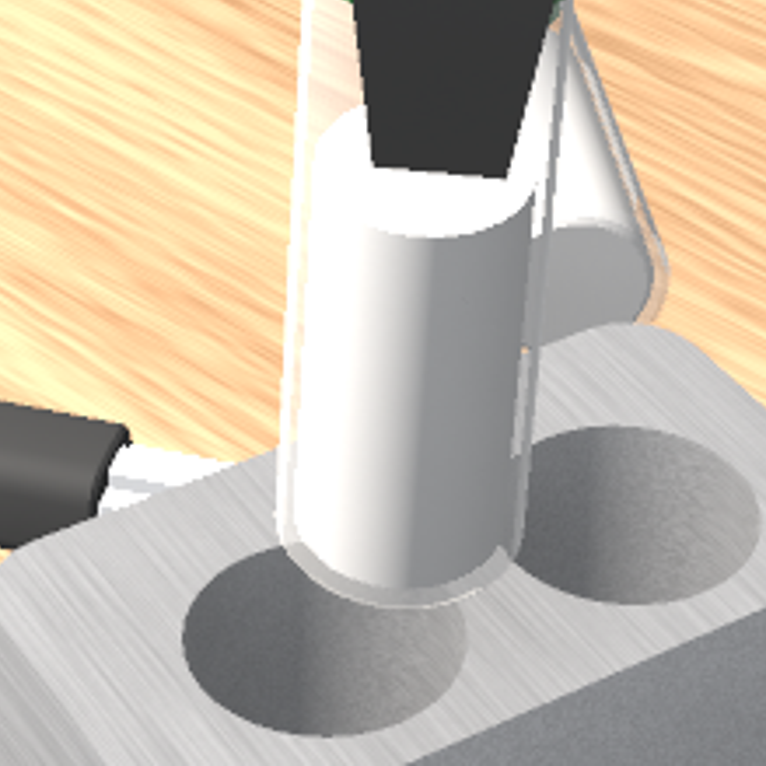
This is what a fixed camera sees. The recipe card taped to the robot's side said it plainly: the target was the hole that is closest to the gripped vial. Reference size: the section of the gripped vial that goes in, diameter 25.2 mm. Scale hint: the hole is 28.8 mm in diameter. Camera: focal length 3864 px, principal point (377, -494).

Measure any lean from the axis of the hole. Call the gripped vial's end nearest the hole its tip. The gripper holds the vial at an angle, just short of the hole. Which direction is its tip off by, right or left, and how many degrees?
Left, 2 degrees
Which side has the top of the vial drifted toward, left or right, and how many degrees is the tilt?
Right, 2°
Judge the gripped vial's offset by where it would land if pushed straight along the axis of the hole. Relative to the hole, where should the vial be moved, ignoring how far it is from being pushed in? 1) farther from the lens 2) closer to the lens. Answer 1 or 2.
2
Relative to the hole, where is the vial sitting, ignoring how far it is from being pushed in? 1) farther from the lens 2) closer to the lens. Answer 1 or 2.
1
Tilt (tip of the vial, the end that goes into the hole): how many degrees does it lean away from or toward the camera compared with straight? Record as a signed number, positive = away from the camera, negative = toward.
4°
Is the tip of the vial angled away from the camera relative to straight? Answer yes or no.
yes
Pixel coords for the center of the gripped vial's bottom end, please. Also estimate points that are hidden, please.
(398, 525)
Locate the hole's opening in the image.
(324, 635)
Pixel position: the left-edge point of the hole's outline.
(182, 633)
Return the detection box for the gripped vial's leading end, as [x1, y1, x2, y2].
[288, 447, 510, 606]
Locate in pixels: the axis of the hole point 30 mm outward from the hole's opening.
(328, 394)
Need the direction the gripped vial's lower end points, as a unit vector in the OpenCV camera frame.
[-0.05, 0.87, 0.48]
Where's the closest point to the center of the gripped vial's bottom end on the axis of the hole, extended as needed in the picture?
(325, 565)
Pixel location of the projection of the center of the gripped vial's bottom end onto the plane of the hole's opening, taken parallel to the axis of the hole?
(397, 595)
